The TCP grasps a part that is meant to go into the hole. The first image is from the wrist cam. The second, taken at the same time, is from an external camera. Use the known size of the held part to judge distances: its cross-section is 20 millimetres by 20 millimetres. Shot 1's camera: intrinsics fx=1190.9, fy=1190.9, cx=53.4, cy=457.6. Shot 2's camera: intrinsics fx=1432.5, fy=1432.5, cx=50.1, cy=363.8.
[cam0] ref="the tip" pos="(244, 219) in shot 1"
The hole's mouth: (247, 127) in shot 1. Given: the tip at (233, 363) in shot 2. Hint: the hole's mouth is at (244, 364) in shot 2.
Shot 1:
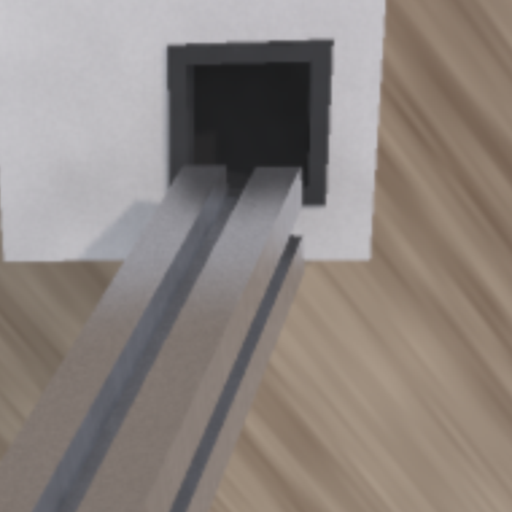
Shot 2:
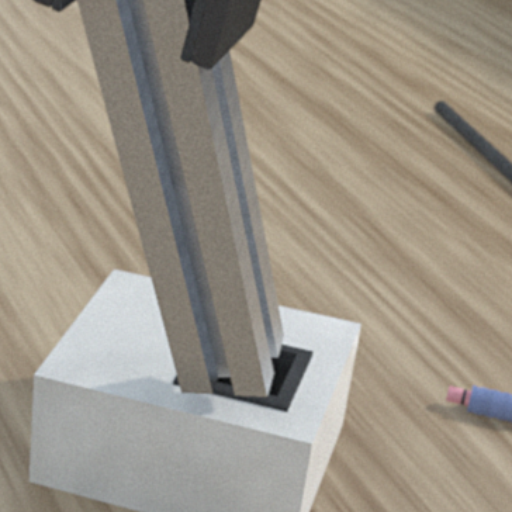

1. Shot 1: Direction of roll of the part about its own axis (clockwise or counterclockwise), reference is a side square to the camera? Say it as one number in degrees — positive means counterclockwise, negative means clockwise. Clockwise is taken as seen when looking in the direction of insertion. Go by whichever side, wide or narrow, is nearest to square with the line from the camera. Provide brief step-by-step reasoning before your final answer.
Across its tip, its midline runs from (188, 218) to (302, 221)
Square to the camera, that would run from (192, 194) to (296, 245)
So it's rolled about 27° counterclockwise
Answer: 27
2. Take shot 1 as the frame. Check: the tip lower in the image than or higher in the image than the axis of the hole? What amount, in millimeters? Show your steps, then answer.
Tip at (244, 219), hole at (247, 127)
Gap along the axis ≈ 8.4 mm
Pushed straight in, it lands at (246, 209)
Its miss has a component of 82.7 px down in the image
Scale that way ≈ 5.76 px/mm
Offset = 82.7 / 5.76 = 14.4 mm
Answer: 14.4 mm lower
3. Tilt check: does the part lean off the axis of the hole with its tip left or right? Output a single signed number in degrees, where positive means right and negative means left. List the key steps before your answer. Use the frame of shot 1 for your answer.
Tip at (244, 219)
50 mm back along its center line: (160, 388)
If it were straight, that would be at (232, 300)
The difference has a component of 68.8 px left
At about 7.24 px/mm, that's 68.8 / 7.24 = 9.5 mm
Its back end leans asin(9.5 / 50) = 11° that way, so its tip points right
Answer: 11
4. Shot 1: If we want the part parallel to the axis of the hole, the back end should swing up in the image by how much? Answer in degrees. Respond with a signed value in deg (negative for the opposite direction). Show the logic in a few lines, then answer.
Tip at (244, 219)
50 mm back along its center line: (160, 388)
If it were straight, that would be at (232, 300)
The difference has a component of 97.9 px down in the image
At about 6.88 px/mm, that's 97.9 / 6.88 = 14.2 mm
Its back end leans asin(14.2 / 50) = 16° that way, so its tip points up in the image
Answer: 16
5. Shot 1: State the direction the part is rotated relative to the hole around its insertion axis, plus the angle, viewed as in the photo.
counterclockwise, 2°
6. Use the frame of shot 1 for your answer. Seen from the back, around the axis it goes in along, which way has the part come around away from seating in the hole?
Counterclockwise
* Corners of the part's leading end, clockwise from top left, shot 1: (183, 165), (300, 167), (304, 273), (193, 268)
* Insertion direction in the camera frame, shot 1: [0.18, -0.40, 0.90]
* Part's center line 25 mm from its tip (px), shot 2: (214, 282)
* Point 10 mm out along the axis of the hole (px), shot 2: (249, 329)
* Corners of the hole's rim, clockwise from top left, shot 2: (214, 334), (297, 353), (277, 396), (190, 375)
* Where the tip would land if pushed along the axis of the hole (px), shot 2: (229, 394)
